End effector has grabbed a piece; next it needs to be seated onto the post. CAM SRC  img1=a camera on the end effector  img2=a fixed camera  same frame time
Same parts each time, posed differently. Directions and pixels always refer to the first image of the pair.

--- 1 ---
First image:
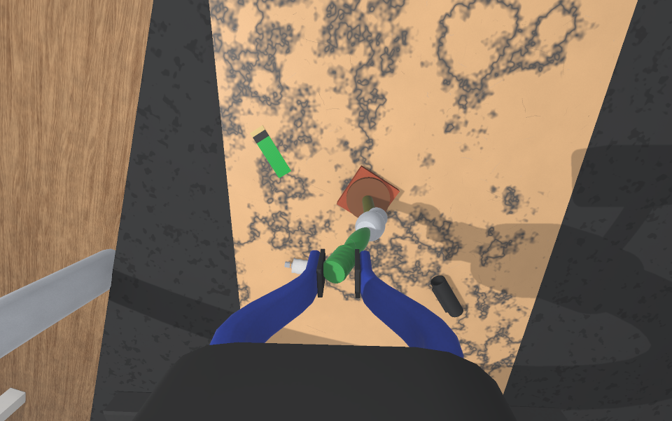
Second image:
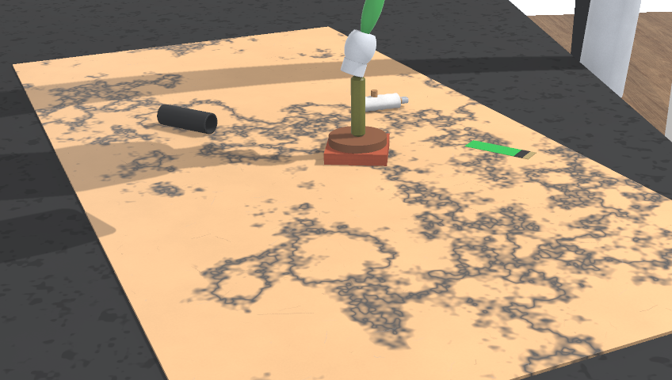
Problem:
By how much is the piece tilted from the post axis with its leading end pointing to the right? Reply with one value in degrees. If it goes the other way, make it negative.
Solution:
+20
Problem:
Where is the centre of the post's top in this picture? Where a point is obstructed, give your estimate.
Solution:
(370, 216)
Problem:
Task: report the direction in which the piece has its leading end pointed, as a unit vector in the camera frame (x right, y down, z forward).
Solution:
[0.40, -0.31, 0.86]

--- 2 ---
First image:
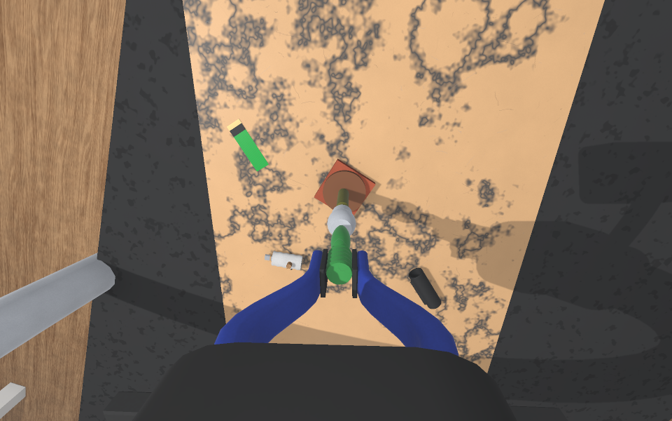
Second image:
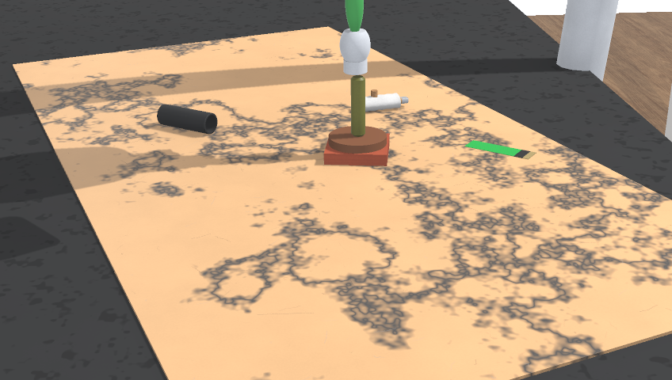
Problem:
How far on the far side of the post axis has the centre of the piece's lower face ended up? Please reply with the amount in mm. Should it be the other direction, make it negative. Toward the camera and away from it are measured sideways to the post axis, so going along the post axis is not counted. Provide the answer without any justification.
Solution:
+4
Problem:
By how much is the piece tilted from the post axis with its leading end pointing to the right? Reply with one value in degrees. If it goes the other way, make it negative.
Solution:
-1
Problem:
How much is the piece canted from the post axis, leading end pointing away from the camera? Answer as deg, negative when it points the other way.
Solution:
0
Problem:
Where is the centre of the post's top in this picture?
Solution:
(342, 208)
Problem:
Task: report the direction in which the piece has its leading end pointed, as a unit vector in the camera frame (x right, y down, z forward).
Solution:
[0.04, -0.35, 0.94]

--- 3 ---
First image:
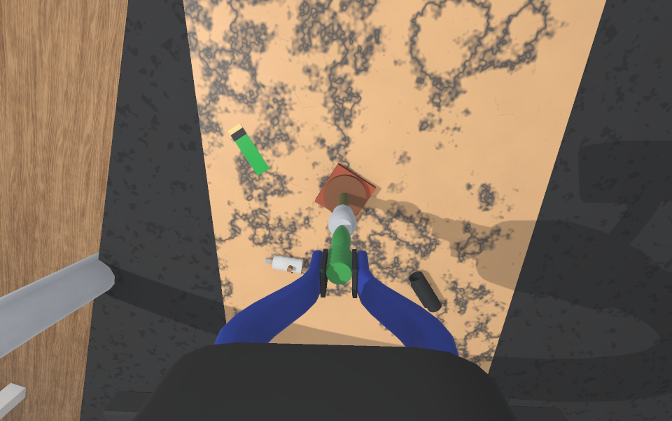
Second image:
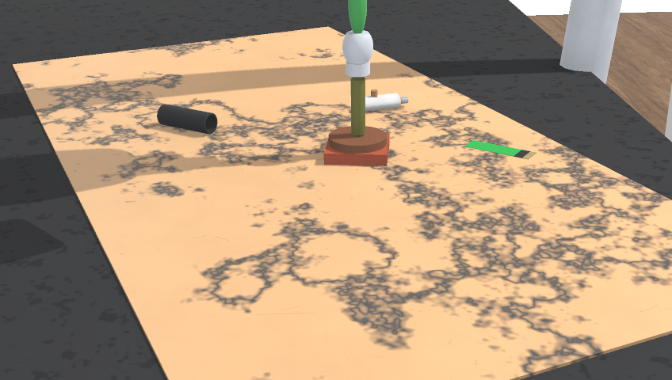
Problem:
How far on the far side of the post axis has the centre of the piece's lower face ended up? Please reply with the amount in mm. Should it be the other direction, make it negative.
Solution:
0
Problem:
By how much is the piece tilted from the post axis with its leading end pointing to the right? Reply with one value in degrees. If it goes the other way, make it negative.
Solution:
0
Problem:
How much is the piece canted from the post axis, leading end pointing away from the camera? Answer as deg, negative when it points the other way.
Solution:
0
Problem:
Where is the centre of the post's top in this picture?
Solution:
(343, 213)
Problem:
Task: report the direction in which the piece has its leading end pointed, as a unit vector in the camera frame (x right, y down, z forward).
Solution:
[0.05, -0.35, 0.94]

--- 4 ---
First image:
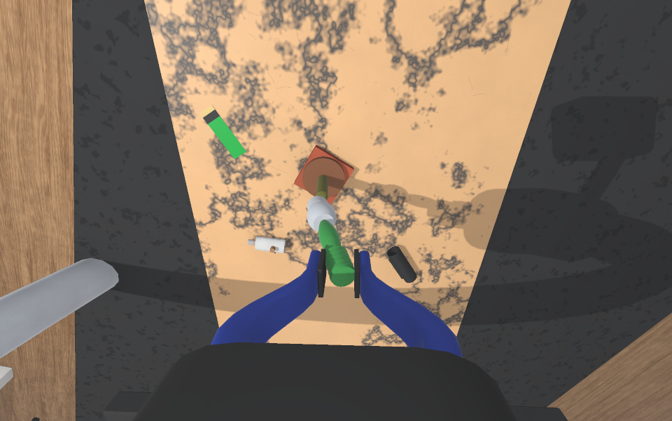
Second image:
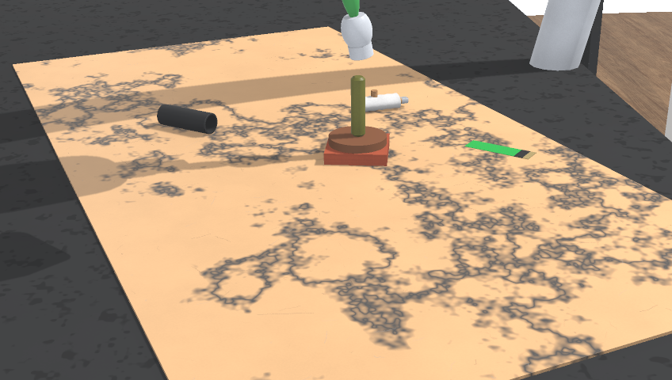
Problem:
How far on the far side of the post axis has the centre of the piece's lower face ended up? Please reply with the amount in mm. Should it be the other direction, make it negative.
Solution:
+1
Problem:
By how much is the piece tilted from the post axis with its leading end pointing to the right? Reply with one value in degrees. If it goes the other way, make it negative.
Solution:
-11
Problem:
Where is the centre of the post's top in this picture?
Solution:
(321, 197)
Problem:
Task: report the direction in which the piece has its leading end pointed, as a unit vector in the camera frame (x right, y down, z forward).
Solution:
[-0.22, -0.45, 0.86]

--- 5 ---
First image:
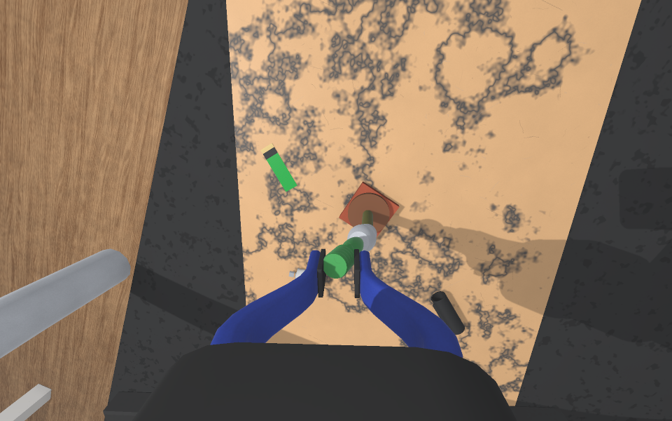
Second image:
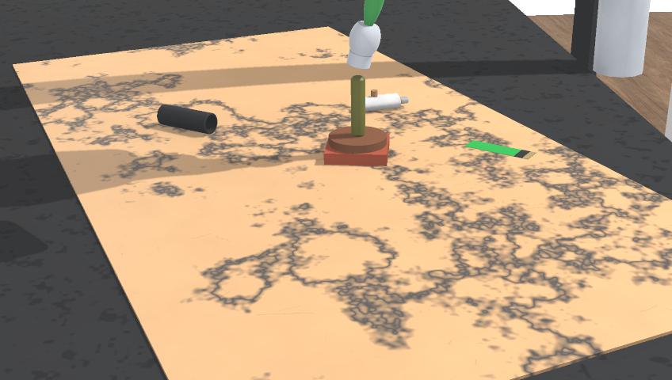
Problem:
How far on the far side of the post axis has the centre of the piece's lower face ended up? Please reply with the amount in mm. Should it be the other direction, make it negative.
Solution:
0
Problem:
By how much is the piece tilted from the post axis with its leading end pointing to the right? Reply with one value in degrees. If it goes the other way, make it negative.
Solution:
+11
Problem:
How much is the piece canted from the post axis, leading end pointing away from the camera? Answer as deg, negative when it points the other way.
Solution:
+9
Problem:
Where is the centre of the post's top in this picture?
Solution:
(367, 229)
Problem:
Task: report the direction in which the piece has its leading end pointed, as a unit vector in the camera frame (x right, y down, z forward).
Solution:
[0.30, -0.12, 0.95]

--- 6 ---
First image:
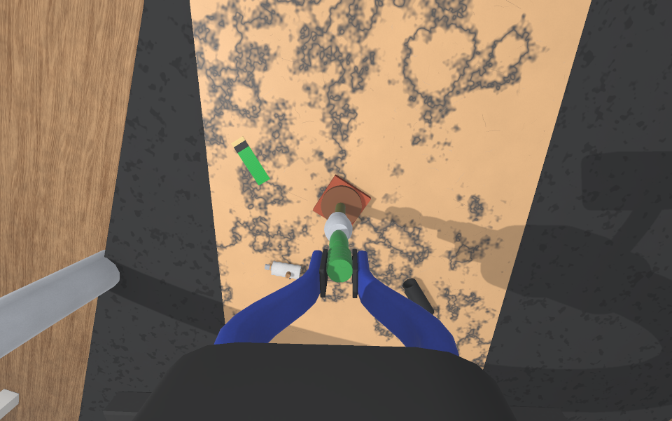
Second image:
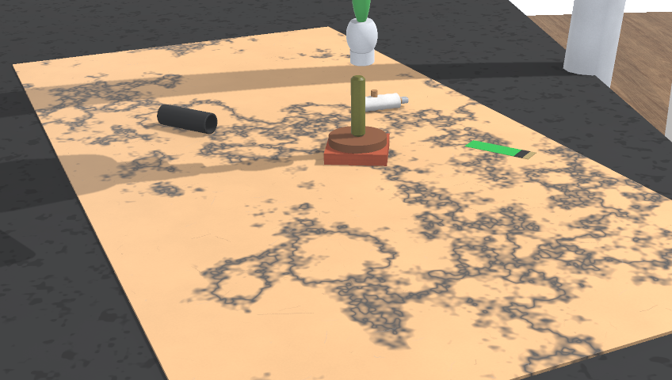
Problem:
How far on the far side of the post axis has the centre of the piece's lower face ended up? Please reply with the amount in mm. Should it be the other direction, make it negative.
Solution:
-5
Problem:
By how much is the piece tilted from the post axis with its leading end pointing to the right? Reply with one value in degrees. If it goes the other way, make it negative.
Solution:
-3
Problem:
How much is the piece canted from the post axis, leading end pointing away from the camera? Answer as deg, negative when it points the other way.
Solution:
+4
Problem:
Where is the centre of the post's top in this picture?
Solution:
(339, 222)
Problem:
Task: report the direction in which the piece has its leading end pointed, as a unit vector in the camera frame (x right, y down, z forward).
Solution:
[0.00, -0.26, 0.97]
